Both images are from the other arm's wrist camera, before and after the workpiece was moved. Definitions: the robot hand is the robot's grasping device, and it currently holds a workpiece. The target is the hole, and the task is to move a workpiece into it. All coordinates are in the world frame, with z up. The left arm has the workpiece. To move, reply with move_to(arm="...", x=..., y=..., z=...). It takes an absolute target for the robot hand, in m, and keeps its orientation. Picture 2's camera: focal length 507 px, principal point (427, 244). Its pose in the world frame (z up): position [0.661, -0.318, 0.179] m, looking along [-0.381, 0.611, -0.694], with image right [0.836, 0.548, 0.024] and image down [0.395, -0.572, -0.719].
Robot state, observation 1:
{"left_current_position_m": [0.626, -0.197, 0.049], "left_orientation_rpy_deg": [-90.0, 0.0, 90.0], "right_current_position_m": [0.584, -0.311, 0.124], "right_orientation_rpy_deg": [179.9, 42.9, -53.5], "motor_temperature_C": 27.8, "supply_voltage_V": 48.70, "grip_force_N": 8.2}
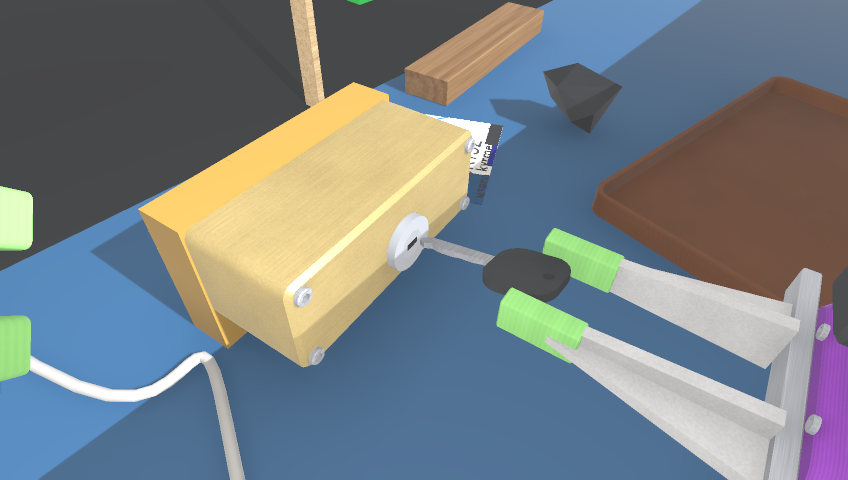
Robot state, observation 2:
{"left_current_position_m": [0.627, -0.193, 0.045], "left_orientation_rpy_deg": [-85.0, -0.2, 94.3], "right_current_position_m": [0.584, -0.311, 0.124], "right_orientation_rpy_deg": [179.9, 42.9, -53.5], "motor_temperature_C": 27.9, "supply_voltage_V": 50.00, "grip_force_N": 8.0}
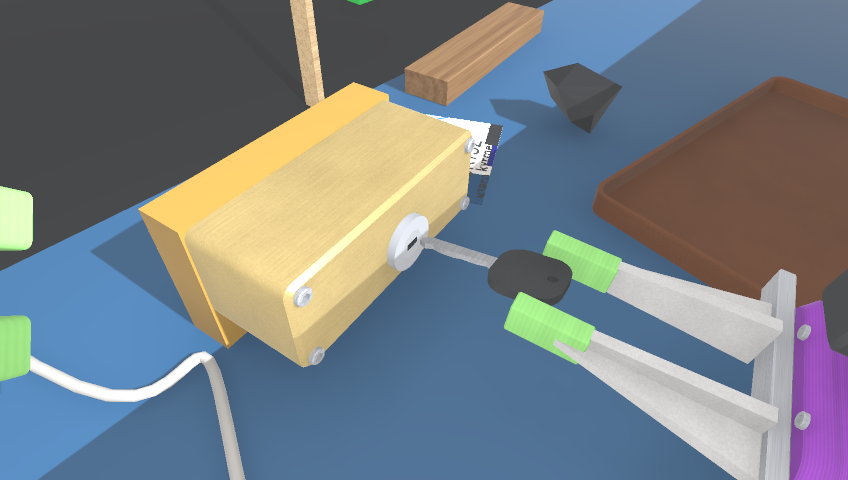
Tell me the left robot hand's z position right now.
0.045

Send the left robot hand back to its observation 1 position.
move_to(arm="left", x=0.626, y=-0.197, z=0.049)
